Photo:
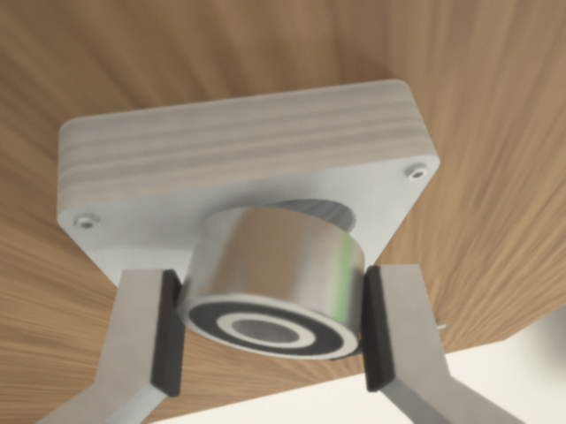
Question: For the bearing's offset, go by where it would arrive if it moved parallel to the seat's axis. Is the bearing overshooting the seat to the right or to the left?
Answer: left
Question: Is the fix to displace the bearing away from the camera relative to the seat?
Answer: Yes
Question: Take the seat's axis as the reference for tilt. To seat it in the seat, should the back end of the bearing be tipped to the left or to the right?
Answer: right
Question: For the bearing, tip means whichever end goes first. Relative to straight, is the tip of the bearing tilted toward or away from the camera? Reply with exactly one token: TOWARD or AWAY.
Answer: AWAY
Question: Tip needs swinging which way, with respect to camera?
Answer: Toward the camera.
